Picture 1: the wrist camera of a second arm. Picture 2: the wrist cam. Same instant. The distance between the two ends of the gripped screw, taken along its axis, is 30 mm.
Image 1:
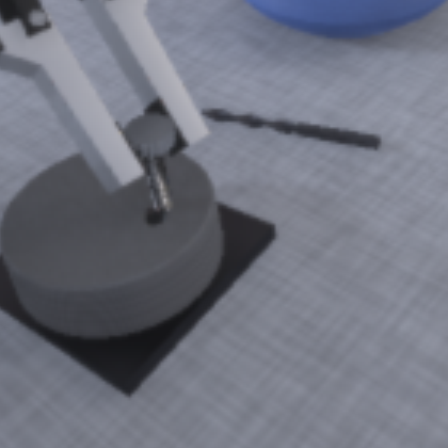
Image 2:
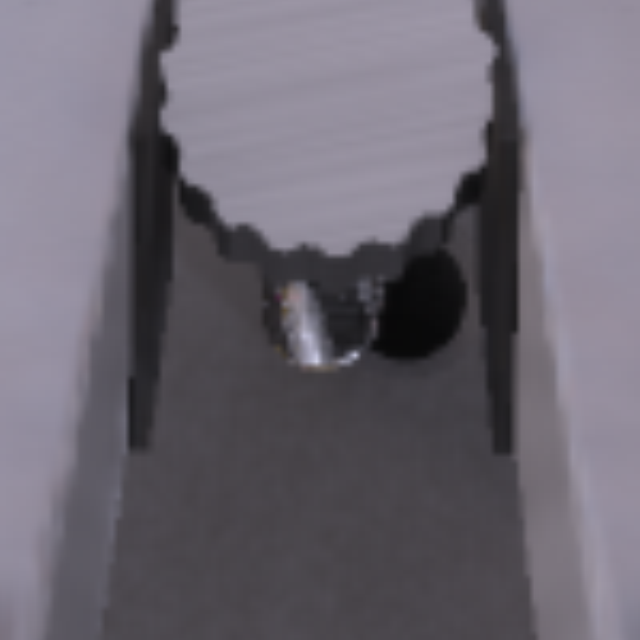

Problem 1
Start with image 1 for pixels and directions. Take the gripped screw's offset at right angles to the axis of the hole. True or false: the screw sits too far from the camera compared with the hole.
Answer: True
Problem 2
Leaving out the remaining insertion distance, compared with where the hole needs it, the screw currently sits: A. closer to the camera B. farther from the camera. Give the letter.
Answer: B
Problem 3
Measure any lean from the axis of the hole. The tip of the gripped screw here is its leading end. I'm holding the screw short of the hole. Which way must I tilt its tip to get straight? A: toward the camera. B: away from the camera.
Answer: A
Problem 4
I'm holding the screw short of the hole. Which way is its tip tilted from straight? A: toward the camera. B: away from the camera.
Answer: B
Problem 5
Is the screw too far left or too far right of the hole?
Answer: right
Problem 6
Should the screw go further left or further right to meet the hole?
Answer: left
